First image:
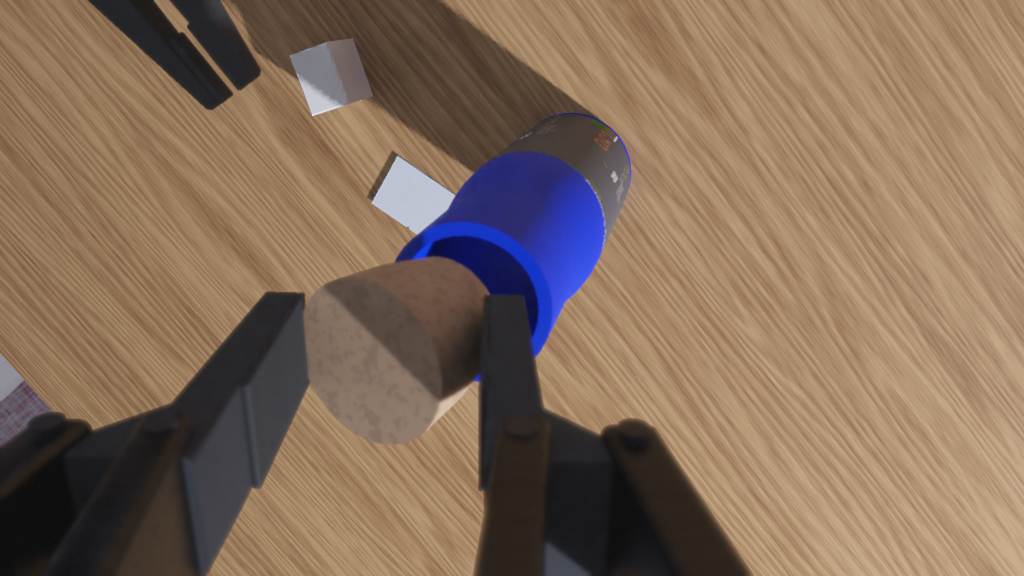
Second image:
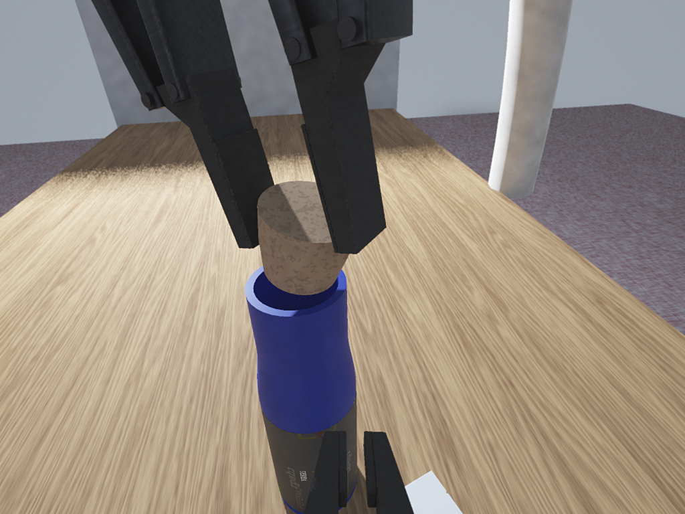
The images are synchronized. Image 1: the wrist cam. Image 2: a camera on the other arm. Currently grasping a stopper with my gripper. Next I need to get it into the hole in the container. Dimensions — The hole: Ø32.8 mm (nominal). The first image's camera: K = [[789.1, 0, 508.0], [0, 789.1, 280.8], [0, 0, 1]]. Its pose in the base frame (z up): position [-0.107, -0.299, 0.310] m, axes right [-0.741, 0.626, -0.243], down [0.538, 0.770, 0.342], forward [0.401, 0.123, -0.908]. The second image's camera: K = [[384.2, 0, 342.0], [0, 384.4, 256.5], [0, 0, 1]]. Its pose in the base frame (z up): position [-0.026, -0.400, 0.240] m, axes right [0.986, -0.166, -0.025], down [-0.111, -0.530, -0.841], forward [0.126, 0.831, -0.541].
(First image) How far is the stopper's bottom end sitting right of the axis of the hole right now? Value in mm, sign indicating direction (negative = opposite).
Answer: -3

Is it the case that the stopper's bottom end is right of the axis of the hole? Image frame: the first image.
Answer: no

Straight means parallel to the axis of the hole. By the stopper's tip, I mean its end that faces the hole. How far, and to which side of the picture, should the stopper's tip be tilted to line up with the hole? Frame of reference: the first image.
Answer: 15° to the left

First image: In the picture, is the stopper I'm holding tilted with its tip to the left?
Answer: No
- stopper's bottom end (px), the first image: (444, 317)
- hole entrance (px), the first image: (468, 304)
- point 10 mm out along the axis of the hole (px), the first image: (454, 321)
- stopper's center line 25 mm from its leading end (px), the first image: (372, 360)
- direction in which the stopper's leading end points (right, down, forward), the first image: [0.49, -0.29, 0.82]
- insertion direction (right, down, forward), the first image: [0.24, -0.34, 0.91]
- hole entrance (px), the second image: (296, 282)
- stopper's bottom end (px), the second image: (301, 267)
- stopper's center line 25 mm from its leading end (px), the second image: (310, 212)
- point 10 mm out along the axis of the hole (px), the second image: (293, 261)
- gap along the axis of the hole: 8 mm
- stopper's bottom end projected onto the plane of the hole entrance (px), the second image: (302, 284)
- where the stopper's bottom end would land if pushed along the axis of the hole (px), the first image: (455, 304)

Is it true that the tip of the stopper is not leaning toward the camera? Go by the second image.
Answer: Yes
